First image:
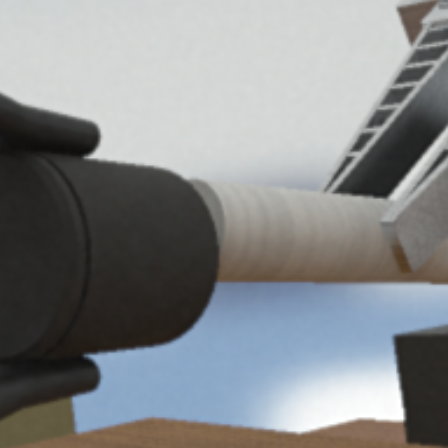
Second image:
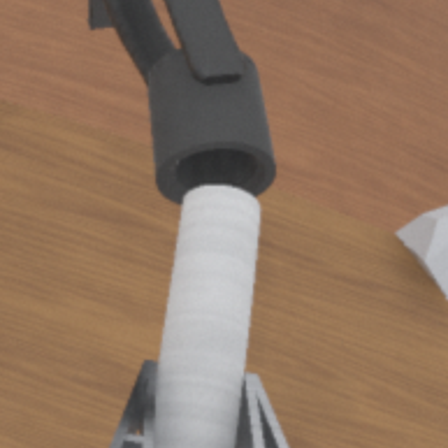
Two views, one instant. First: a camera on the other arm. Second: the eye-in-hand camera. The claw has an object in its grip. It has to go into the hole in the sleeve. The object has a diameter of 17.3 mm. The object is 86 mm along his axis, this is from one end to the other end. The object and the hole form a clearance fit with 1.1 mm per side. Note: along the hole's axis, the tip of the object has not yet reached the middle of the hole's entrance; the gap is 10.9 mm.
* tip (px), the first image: [189, 230]
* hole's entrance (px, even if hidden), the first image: [145, 256]
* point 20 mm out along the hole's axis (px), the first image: [217, 256]
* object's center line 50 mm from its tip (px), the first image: [374, 240]
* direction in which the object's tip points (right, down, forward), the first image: [-0.78, -0.03, -0.63]
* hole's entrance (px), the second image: [216, 177]
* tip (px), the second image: [221, 206]
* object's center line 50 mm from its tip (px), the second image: [193, 424]
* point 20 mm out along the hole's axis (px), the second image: [225, 252]
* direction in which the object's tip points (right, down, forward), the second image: [0.16, -0.93, 0.32]
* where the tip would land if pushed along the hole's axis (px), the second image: [216, 166]
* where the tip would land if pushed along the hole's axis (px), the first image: [148, 228]
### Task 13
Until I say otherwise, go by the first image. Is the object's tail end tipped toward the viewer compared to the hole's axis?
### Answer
yes
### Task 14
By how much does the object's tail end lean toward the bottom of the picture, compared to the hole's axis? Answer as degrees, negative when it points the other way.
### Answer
1
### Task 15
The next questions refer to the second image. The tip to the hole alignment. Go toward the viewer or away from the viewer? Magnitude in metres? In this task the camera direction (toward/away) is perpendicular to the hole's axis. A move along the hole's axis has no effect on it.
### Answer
away, 0.0045 m
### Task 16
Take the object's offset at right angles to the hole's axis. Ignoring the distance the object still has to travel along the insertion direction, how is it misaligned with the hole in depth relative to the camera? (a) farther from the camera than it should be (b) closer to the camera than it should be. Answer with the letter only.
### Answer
b
